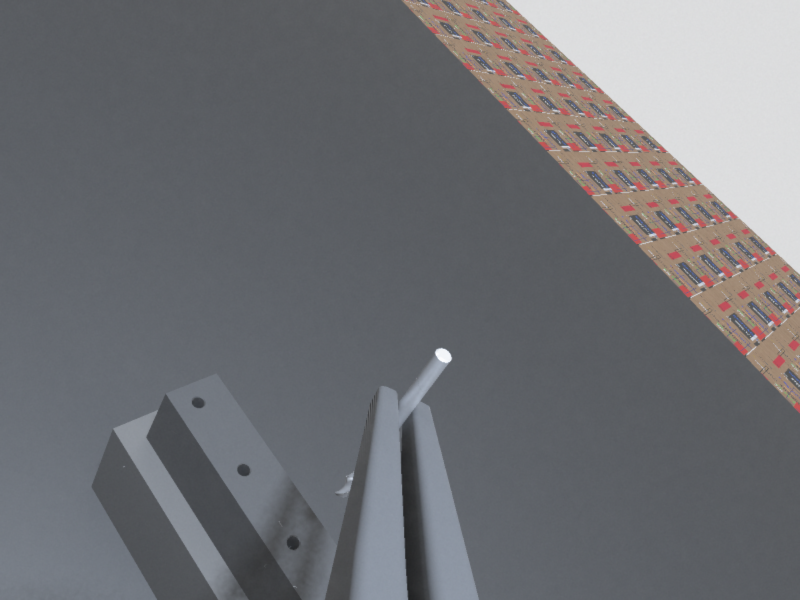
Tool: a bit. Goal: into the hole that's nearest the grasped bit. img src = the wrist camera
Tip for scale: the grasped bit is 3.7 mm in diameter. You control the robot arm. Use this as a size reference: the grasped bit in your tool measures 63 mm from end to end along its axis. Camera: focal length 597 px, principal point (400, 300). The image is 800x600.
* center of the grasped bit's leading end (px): (341, 494)
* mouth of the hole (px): (293, 542)
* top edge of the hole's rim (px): (294, 535)
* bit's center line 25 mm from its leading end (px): (375, 447)
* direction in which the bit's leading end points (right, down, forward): [-0.41, 0.67, 0.62]
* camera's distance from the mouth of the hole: 20.6 cm
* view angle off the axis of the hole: 30°
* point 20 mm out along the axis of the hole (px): (318, 516)
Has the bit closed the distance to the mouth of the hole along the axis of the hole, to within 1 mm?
no
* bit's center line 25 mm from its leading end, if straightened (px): (382, 450)
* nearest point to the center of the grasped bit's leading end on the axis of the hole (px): (341, 492)
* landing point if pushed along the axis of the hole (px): (292, 544)
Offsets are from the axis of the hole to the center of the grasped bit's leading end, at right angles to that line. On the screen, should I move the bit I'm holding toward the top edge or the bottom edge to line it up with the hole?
top
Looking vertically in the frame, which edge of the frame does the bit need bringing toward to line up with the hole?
The top edge
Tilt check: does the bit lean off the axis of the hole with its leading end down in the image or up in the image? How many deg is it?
1° down
